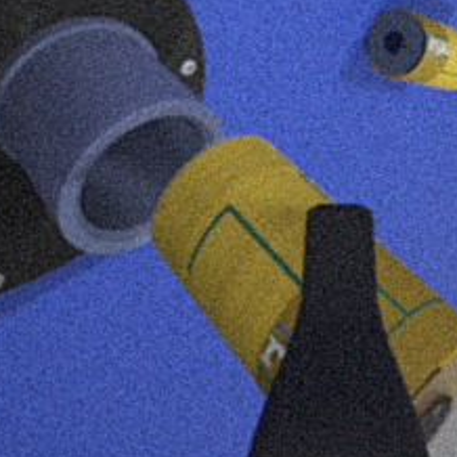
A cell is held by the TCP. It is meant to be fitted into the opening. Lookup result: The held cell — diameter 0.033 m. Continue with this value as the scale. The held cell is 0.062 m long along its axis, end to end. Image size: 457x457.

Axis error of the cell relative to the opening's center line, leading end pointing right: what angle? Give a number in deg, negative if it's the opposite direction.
0

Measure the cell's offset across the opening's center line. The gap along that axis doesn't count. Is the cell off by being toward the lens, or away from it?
Toward the lens, 7.4 mm.

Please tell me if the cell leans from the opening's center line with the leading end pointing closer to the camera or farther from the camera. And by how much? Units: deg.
0 degrees

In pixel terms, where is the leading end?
(217, 197)

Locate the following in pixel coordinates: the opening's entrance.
(150, 179)

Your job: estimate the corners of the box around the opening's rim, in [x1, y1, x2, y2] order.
[83, 121, 208, 235]

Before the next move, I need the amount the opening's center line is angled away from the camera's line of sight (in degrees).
50

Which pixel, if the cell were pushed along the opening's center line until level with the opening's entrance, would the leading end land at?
(165, 140)

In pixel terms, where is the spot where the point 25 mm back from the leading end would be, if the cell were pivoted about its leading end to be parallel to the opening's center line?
(286, 273)
